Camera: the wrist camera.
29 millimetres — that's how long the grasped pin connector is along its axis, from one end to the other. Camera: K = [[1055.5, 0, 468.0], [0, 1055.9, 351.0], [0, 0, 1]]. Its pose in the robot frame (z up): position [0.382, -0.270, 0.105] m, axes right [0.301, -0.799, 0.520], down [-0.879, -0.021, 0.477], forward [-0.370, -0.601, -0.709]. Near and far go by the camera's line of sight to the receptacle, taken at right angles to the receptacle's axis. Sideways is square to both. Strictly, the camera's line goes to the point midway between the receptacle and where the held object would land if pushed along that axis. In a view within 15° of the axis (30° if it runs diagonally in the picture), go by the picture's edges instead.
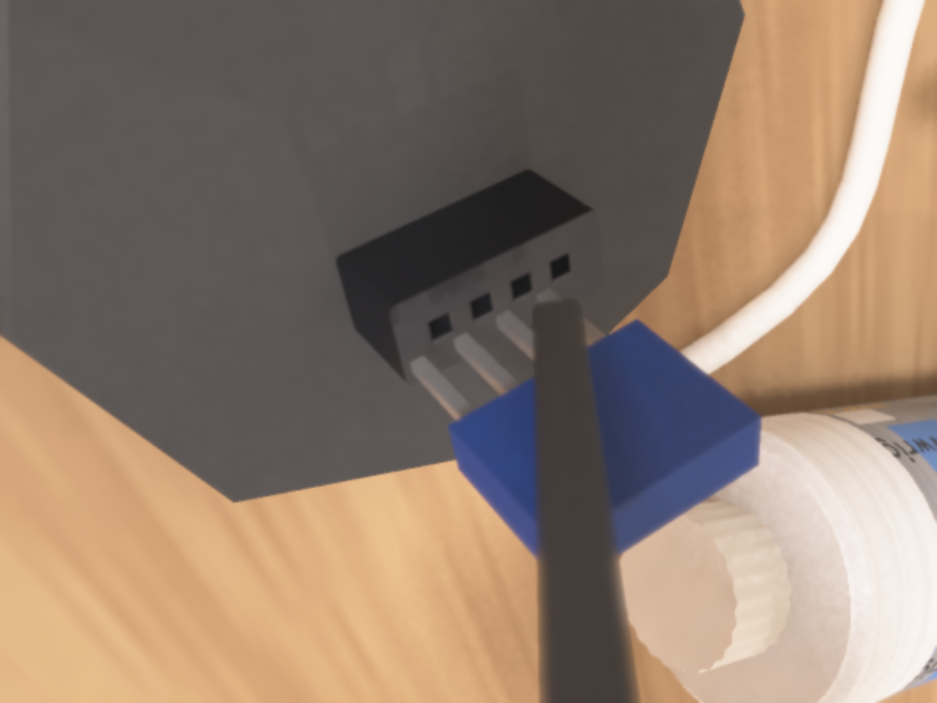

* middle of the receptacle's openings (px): [503, 297]
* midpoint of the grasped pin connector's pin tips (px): [482, 329]
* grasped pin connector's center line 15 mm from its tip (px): [569, 413]
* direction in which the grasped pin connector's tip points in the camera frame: [-0.53, -0.52, 0.67]
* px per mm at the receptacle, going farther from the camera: 6.8
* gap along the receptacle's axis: 3.7 mm
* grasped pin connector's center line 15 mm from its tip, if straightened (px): [569, 406]
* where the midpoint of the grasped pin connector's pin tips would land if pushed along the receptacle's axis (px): [463, 313]

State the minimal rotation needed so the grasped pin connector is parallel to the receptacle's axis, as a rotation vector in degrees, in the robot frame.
[-2, 3, 0]

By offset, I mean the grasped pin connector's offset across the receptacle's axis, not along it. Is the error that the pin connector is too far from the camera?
No

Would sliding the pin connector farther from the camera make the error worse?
No

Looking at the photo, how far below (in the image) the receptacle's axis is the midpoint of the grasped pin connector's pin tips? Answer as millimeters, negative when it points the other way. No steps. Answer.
4.0

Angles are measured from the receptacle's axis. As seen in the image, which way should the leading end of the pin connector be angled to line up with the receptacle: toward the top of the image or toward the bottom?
bottom

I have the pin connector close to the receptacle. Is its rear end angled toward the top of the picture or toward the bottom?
Bottom

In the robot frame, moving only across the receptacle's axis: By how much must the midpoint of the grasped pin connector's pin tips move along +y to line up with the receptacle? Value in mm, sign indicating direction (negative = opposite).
-4.5

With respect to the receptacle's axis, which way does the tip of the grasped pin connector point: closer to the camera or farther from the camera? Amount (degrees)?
3° closer

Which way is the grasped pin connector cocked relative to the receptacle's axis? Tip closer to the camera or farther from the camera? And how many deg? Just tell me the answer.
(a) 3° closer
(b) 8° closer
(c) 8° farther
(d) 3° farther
a
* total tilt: 3°
